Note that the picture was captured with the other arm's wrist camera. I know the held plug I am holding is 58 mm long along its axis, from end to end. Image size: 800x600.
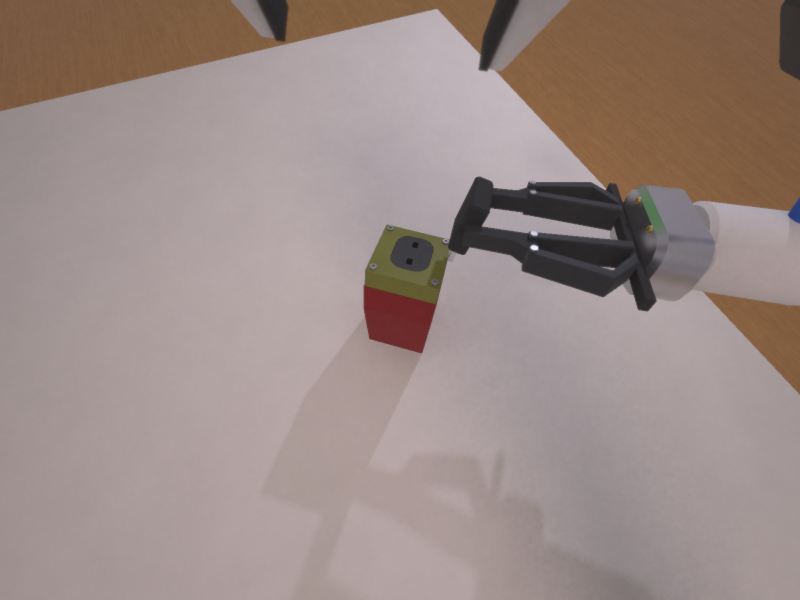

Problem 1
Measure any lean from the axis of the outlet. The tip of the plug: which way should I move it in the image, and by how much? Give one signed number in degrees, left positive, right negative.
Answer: -9.9°
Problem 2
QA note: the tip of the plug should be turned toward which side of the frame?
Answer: Right
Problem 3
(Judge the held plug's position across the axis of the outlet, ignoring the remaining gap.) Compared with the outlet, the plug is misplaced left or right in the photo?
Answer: Right
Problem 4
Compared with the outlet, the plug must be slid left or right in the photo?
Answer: Left
